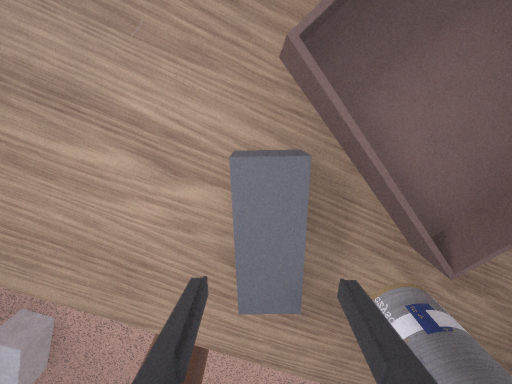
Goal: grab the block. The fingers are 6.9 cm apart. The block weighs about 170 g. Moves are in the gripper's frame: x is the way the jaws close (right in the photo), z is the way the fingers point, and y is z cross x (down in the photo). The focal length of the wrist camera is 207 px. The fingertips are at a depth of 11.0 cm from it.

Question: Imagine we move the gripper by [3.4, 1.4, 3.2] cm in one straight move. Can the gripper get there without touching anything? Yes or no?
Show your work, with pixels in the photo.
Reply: Path of the gripper's tip: [273, 286] to [317, 268]
Height above the table: 6.9 cm to 3.7 cm
Nothing is in the way.
Answer: Yes

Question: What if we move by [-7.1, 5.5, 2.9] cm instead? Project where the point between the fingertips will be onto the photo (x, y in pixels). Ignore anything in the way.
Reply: [172, 314]

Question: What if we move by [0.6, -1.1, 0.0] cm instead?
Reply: [285, 268]
